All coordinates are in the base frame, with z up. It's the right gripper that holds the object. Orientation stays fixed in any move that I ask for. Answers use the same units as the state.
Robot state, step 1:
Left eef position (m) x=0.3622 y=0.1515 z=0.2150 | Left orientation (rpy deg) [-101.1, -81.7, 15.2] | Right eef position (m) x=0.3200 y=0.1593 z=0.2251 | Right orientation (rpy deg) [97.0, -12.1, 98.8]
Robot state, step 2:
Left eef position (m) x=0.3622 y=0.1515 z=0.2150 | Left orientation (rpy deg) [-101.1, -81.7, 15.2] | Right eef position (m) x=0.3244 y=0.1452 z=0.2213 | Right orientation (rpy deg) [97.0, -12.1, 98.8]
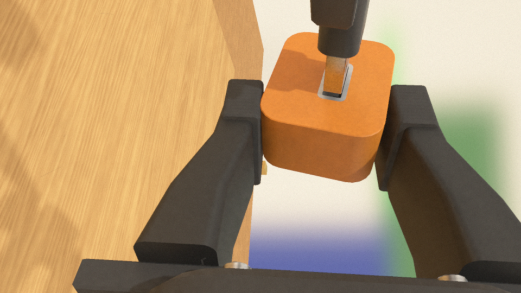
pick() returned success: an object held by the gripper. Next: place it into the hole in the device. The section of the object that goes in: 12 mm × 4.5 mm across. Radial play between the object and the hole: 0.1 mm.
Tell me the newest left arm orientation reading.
[-101.1, -81.7, 15.2]
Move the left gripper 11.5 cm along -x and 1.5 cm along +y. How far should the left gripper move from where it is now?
x=-0.1150 y=0.0150 z=0.0000
